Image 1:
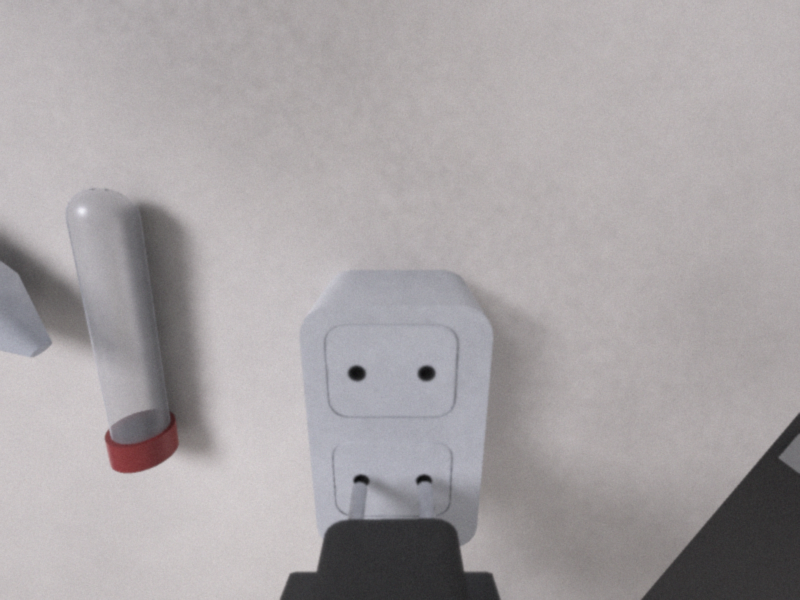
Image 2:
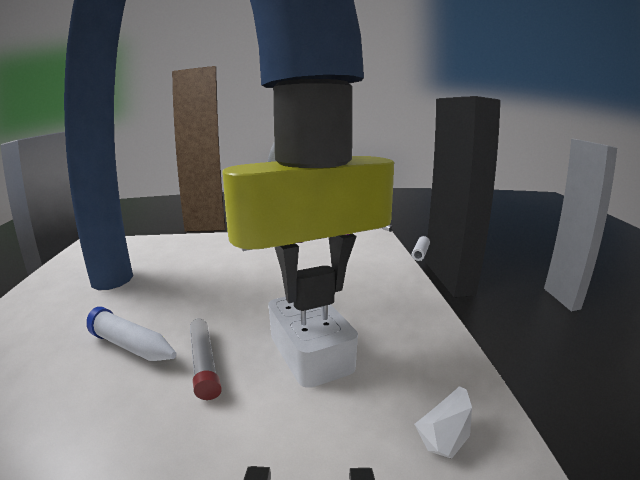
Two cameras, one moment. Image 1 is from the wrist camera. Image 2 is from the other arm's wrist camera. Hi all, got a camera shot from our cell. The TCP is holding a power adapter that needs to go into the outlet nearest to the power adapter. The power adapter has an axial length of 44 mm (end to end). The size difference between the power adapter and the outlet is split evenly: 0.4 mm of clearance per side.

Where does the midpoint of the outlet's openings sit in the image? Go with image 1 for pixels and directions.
[392, 480]
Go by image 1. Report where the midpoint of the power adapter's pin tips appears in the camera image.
[392, 486]
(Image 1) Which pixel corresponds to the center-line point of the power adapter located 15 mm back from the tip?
[391, 534]
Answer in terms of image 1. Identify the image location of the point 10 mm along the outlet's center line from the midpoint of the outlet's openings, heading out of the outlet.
[391, 509]
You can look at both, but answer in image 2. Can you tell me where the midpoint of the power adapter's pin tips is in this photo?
[314, 321]
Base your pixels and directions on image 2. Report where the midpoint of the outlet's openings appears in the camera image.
[315, 326]
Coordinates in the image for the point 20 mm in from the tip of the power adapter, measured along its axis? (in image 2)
[314, 300]
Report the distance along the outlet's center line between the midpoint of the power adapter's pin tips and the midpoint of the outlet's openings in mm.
4 mm
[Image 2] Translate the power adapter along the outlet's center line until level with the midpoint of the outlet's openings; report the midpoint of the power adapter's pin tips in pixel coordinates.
[314, 325]
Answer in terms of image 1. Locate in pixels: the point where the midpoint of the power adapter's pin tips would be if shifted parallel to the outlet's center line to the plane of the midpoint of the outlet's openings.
[392, 476]
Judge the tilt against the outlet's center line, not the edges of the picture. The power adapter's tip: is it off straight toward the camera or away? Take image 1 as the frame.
Away, by 2°.
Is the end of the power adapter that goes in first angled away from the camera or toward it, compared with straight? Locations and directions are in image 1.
away
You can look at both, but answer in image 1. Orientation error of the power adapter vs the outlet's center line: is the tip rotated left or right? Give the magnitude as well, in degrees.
1° left
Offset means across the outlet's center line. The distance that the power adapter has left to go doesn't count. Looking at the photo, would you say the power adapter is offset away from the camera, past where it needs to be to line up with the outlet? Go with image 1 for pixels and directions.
No
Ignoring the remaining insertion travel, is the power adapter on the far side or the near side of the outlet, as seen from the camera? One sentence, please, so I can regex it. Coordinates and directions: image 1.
It is on the near side.
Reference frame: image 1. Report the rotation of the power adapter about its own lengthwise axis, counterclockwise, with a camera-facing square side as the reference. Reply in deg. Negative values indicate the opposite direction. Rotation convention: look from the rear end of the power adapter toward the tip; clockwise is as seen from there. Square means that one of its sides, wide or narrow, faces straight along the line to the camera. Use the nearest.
1
